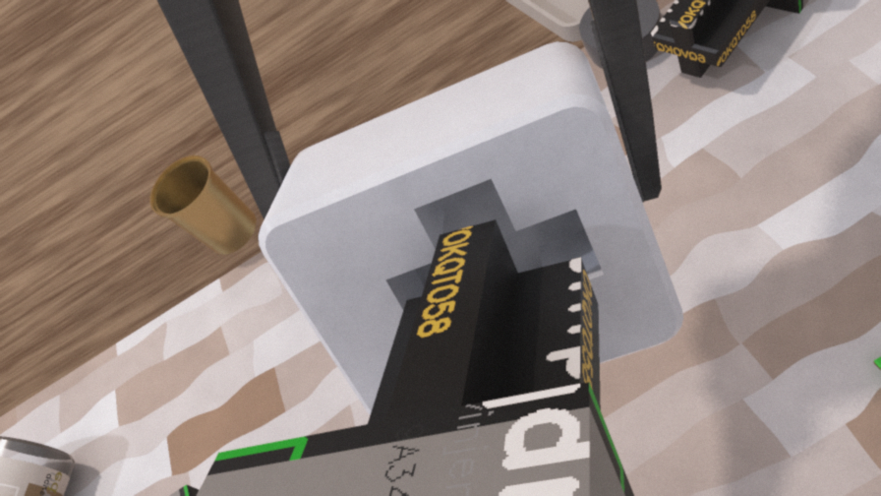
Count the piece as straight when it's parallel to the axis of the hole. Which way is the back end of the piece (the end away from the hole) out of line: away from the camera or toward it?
Away from the camera
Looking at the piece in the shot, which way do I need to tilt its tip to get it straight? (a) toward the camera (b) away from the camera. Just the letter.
b
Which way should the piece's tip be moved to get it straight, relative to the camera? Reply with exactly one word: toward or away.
away
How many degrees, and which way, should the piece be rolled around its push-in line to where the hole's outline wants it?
3° counterclockwise.
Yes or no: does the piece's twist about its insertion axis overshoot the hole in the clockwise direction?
Yes
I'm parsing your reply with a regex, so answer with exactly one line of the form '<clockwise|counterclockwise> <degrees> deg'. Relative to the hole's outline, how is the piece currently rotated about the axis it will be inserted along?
clockwise 3 deg
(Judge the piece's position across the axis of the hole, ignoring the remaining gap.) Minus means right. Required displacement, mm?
1 mm
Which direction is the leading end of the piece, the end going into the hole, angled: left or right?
right
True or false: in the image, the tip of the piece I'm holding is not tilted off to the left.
True
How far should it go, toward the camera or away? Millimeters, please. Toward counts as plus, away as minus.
+2 mm
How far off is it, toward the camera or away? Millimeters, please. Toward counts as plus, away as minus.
-2 mm
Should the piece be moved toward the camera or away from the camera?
toward the camera
